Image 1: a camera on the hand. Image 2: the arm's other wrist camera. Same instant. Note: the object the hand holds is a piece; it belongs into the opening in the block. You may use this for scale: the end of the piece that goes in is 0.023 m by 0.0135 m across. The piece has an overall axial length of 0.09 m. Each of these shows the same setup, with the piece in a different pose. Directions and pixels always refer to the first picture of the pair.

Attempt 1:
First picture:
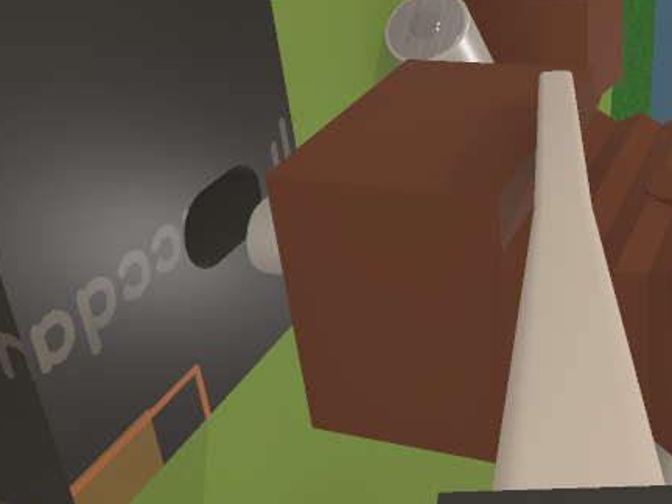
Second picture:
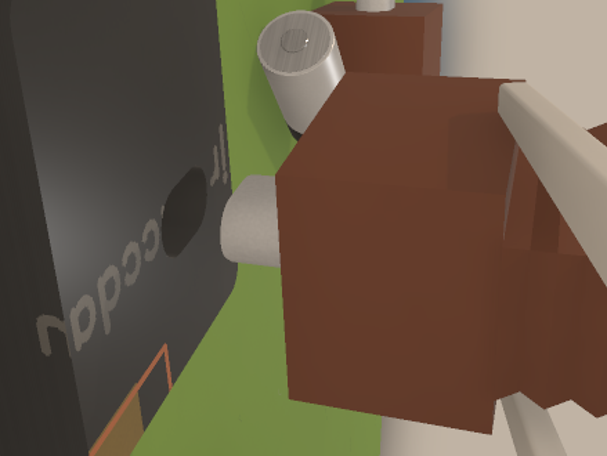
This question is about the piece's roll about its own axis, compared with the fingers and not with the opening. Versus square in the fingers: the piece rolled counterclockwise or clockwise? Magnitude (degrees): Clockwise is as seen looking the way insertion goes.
0 degrees
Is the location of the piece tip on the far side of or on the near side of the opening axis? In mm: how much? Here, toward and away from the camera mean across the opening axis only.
0.0 mm
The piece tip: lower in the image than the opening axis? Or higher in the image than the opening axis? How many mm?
0.0 mm
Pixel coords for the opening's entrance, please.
(224, 215)

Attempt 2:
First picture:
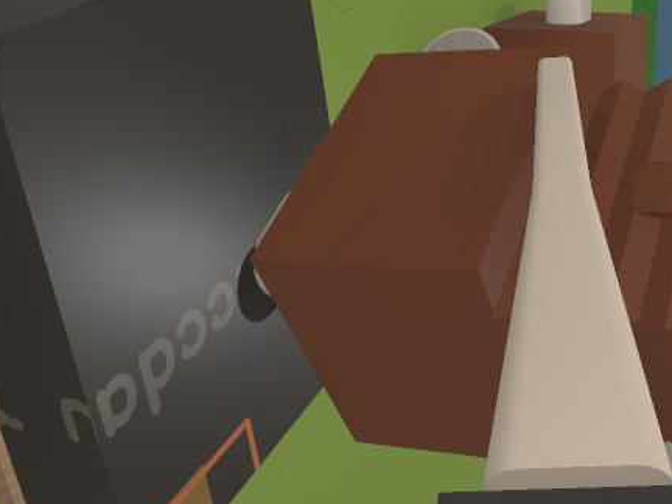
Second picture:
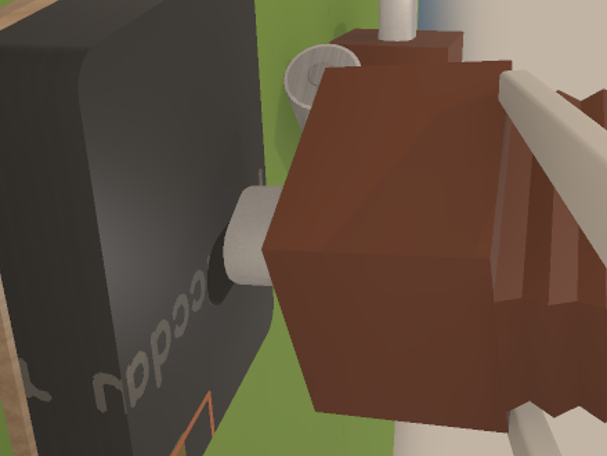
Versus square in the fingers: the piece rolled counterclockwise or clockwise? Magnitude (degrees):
17 degrees counterclockwise
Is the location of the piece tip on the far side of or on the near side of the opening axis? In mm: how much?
3.4 mm to the near side
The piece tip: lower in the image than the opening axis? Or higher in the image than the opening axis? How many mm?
5.2 mm higher
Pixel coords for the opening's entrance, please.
(274, 268)

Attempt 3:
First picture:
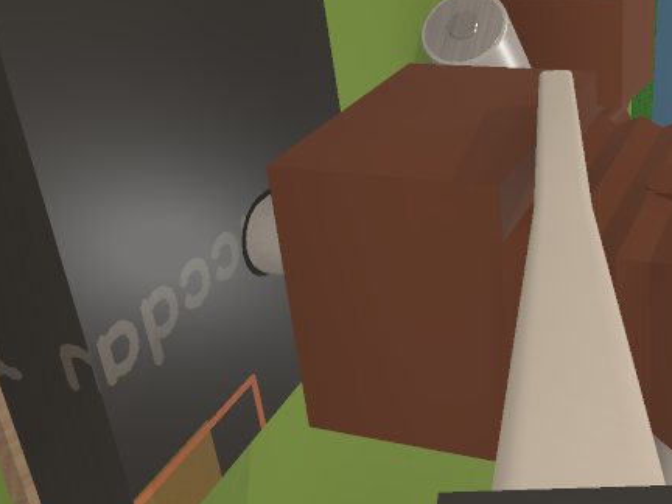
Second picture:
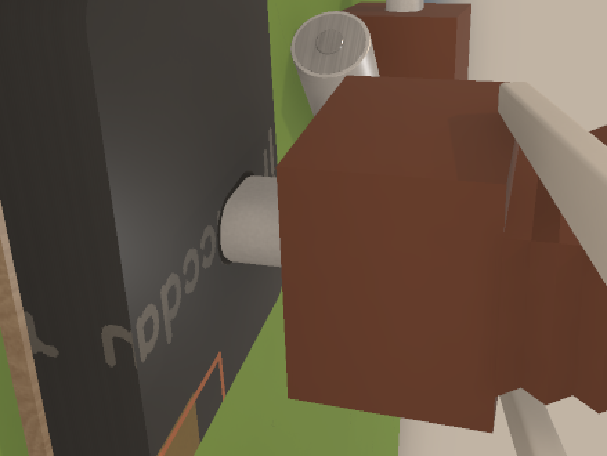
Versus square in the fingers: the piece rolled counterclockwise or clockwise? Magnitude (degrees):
2 degrees clockwise
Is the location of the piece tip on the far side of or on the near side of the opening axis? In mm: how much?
0.3 mm to the near side
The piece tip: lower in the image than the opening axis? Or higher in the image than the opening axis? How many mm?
0.2 mm lower
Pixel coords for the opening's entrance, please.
(280, 221)

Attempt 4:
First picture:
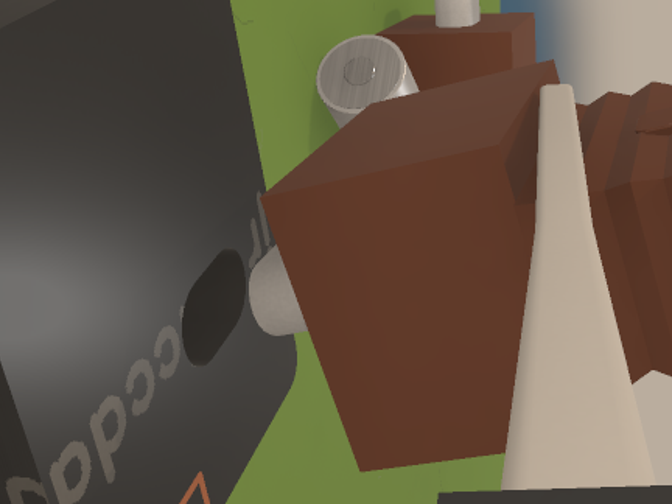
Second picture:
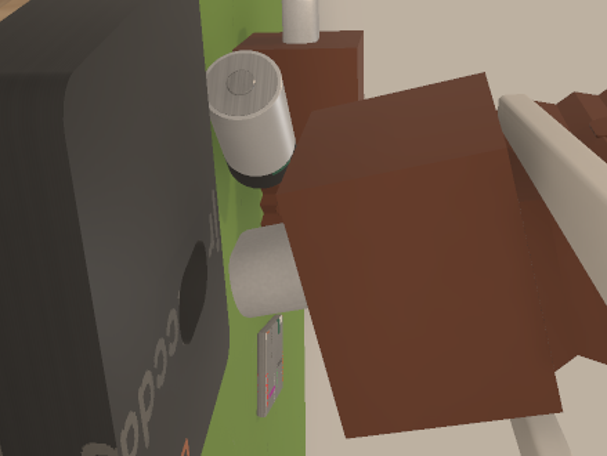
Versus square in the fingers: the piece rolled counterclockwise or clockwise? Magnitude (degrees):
7 degrees clockwise
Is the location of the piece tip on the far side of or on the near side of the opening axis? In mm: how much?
6.3 mm to the far side
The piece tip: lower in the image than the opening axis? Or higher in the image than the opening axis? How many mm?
3.7 mm higher
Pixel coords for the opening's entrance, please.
(215, 305)

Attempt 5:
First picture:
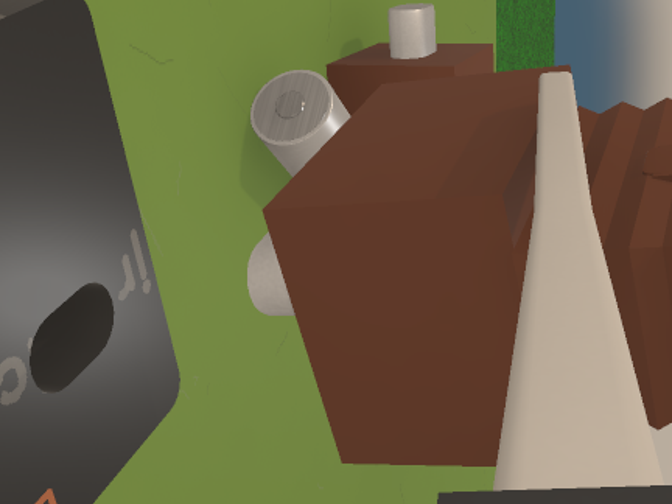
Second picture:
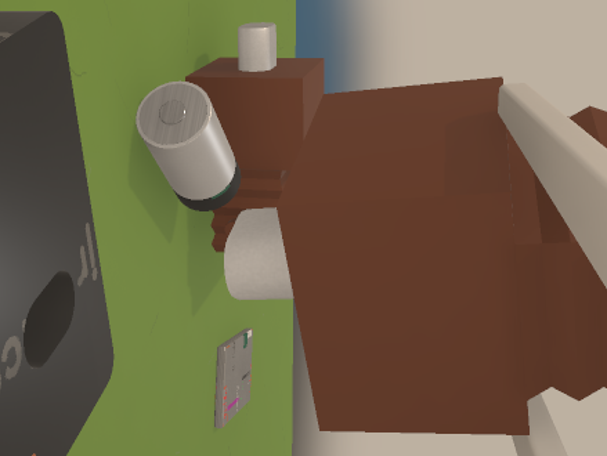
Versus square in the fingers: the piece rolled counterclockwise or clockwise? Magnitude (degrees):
0 degrees
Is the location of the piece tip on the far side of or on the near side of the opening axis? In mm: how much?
0.0 mm
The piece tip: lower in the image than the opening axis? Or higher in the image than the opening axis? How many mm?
16.3 mm higher
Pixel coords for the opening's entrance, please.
(74, 336)
